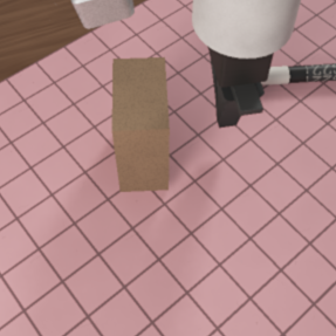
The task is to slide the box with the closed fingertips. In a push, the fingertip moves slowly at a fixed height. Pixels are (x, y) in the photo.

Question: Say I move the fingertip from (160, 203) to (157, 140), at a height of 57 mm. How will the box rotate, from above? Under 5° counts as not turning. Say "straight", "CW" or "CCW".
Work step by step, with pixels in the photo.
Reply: In the photo, it goes mostly up.
The center of mass is at (141, 126). Projected to the push's height, it's at (141, 117).
The push's line passes right of the center of mass.
Pushing up, right of the center of mass, turns it counterclockwise.
Answer: CCW
